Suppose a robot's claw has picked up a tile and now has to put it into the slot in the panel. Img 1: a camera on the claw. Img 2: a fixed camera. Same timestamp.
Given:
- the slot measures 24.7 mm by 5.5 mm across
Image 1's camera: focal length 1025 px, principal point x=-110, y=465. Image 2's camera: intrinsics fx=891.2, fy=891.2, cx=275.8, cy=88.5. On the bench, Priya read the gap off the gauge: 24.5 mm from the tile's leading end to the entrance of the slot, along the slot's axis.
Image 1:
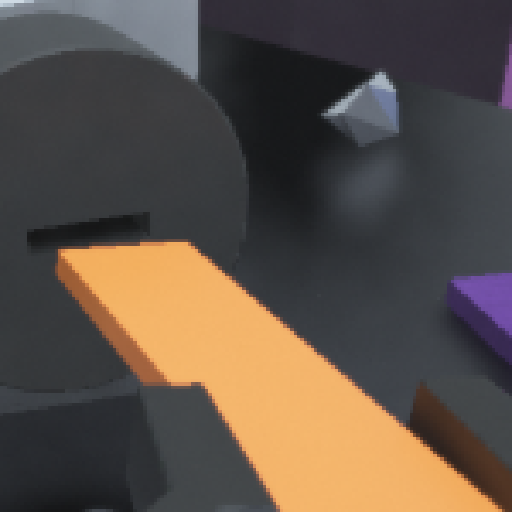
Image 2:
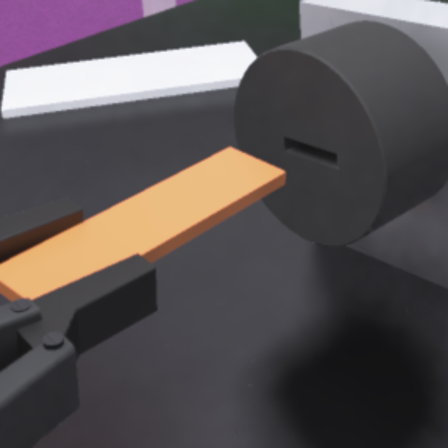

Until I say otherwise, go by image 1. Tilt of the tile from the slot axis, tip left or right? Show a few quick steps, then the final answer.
Tip at x=121, y=257
50 mm back along its center line: x=246, y=386
If it were straight, that would be at x=217, y=385
The difference has a component of 30.1 px right
At about 7.11 px/mm, that's 30.1 / 7.11 = 4.2 mm
Its back end leans asin(4.2 / 50) = 5° that way, so its tip points left
Answer: left

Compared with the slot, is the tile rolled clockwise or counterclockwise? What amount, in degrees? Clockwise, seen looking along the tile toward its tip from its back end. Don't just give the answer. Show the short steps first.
Across its tip, its midline runs from x=119, y=269 to x=122, y=245
Matched to the slot, that would run from x=121, y=269 to x=120, y=245
So it's rolled about 7° clockwise
Answer: 7° clockwise

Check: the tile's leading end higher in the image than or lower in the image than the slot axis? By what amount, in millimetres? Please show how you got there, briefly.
Tip at x=121, y=257, slot at x=88, y=234
Gap along the axis ≈ 24.5 mm
Pushed straight in, it lands at x=88, y=214
Its miss has a component of 19.9 px up in the image
Scale that way ≈ 4.9 px/mm
Offset = 19.9 / 4.9 = 4.1 mm
Answer: 4.1 mm higher
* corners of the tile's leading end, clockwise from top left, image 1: x=57, y=250, x=185, y=241, x=182, y=265, x=56, y=274
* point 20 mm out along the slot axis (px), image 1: x=114, y=270
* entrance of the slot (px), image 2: x=310, y=152
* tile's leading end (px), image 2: x=257, y=165
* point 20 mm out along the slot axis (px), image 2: x=268, y=172
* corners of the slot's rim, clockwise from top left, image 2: x=283, y=136, x=337, y=153, x=337, y=169, x=284, y=150
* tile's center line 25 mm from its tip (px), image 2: x=202, y=195
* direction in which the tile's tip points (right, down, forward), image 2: [0.65, -0.30, 0.70]
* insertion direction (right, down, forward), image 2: [0.71, -0.27, 0.65]
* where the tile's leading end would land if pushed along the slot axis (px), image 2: x=309, y=141
